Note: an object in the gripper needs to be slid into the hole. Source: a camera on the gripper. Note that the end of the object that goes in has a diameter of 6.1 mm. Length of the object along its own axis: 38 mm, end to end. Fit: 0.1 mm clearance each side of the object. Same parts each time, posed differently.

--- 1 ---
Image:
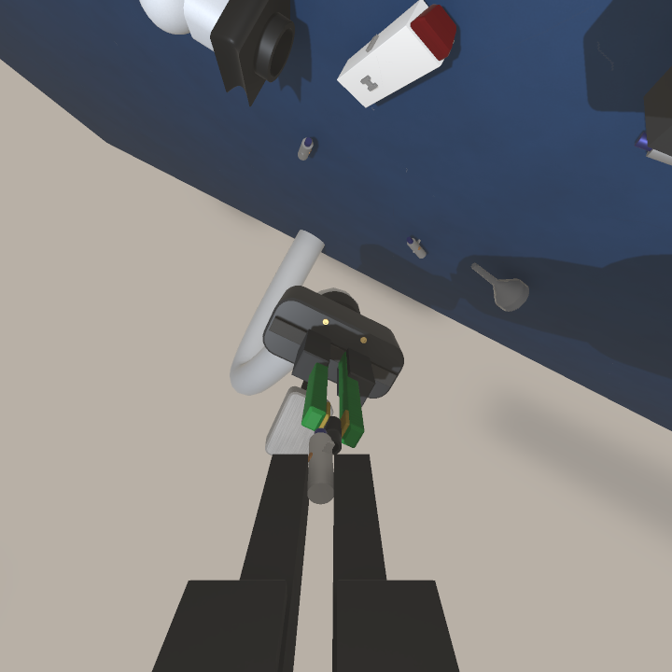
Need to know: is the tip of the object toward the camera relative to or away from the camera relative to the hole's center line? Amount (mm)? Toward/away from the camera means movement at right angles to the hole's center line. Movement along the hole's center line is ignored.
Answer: Toward, 9 mm
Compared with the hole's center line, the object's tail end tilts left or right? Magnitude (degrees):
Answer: Right, 2.5°
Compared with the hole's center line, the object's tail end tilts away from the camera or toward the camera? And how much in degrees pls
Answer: Away, 4.5°

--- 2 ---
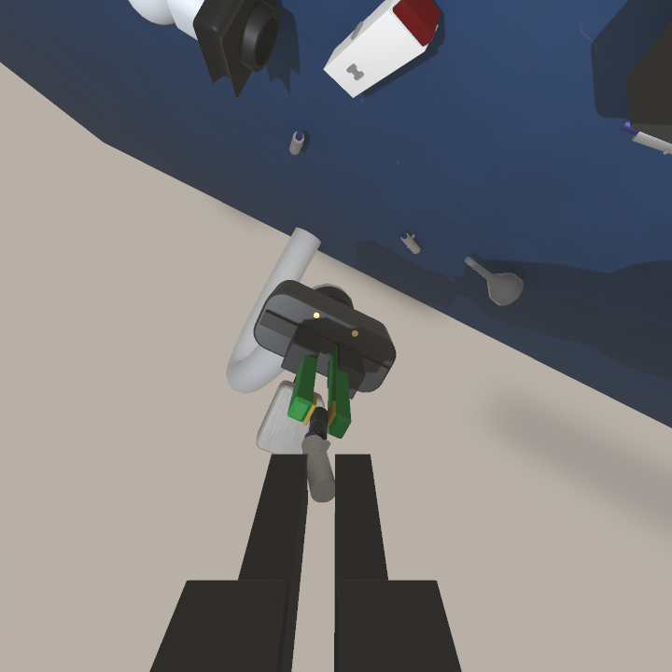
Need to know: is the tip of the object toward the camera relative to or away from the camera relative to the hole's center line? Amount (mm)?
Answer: Toward, 2 mm
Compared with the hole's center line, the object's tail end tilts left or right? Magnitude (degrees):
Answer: Right, 10.8°

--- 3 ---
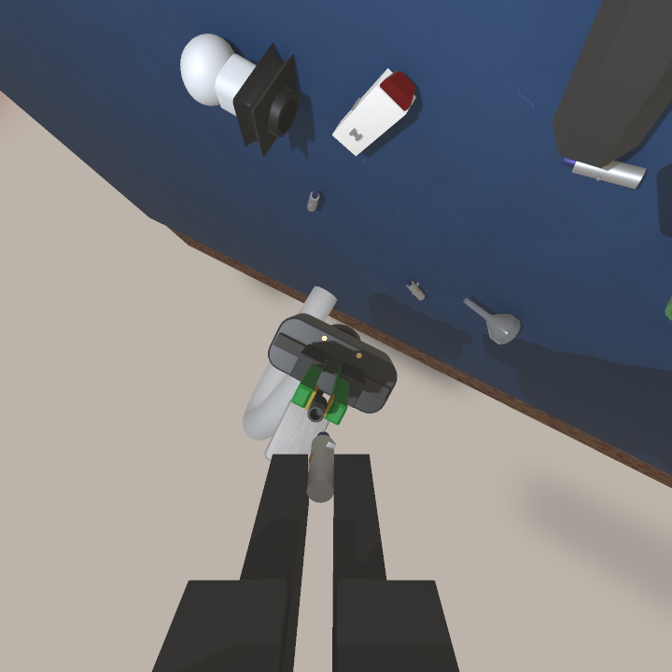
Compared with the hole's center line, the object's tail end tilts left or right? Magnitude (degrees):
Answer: Right, 5.7°
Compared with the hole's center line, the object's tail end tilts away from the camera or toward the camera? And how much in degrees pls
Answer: Away, 9.4°

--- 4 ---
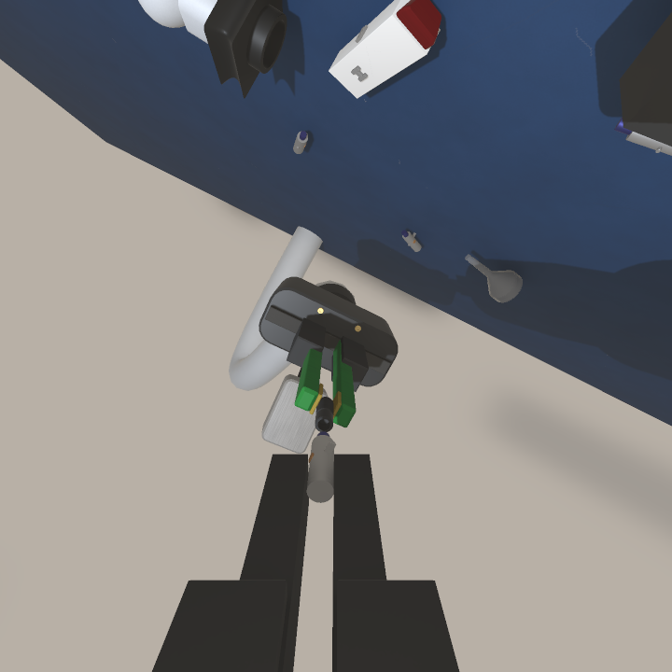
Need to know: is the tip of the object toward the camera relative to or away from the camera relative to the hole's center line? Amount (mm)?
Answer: 0 mm
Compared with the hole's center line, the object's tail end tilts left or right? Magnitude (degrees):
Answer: 0.0°
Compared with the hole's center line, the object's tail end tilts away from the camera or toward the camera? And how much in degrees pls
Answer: 0.0°

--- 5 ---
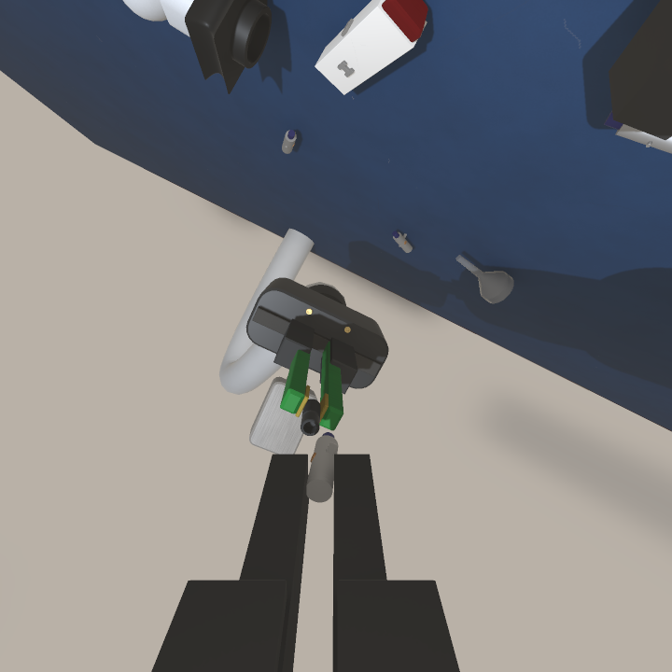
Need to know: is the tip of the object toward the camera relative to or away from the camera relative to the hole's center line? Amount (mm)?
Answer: Away, 2 mm
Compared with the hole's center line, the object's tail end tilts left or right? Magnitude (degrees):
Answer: Left, 5.1°
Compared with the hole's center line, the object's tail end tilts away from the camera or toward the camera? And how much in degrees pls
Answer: 0.0°

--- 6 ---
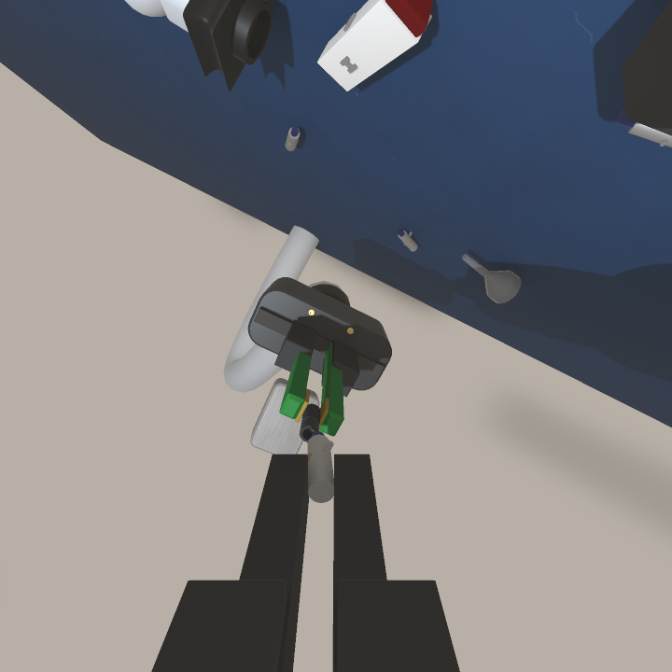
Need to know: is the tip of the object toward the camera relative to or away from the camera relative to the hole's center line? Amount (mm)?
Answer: 0 mm
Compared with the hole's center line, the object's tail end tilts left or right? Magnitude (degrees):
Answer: Right, 4.4°
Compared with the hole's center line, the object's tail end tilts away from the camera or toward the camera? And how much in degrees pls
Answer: 0.0°

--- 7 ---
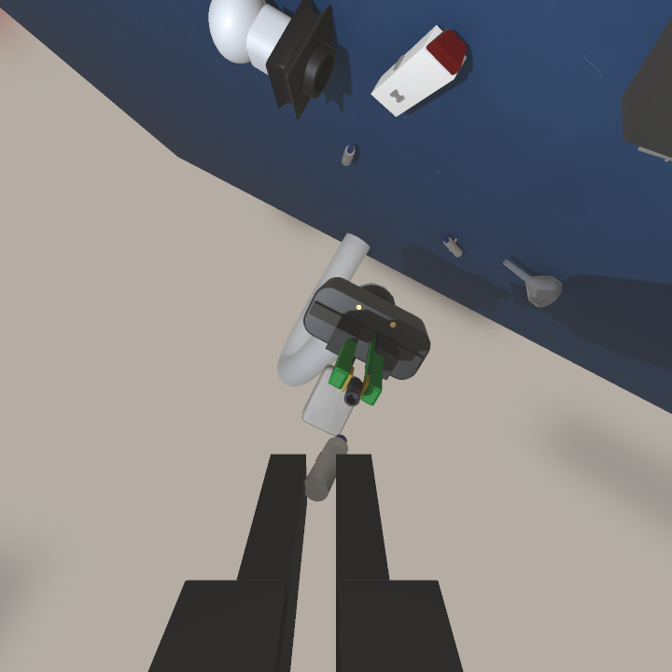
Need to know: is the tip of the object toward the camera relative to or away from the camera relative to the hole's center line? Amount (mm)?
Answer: Away, 1 mm
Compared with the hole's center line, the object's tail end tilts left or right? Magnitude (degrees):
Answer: Left, 8.0°

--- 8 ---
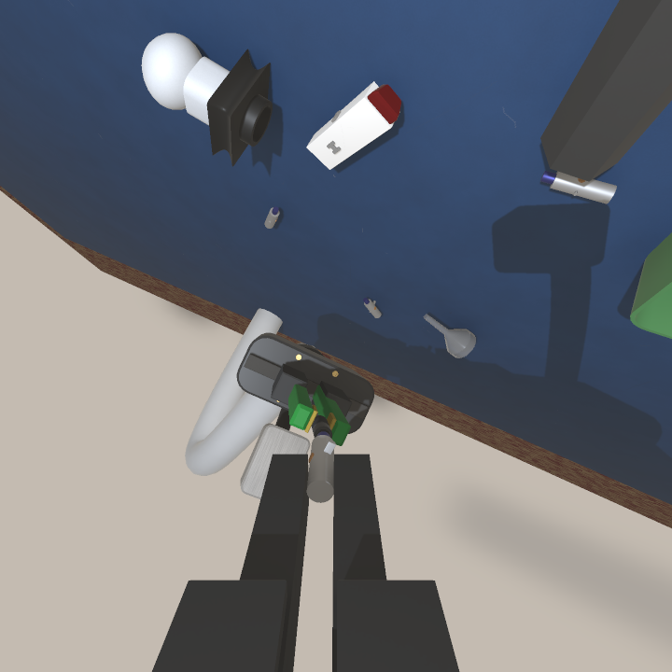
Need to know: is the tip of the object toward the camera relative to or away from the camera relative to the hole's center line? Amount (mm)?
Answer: Toward, 3 mm
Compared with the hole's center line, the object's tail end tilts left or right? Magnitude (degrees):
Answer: Left, 11.3°
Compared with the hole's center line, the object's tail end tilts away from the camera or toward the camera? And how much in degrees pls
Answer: Away, 11.5°
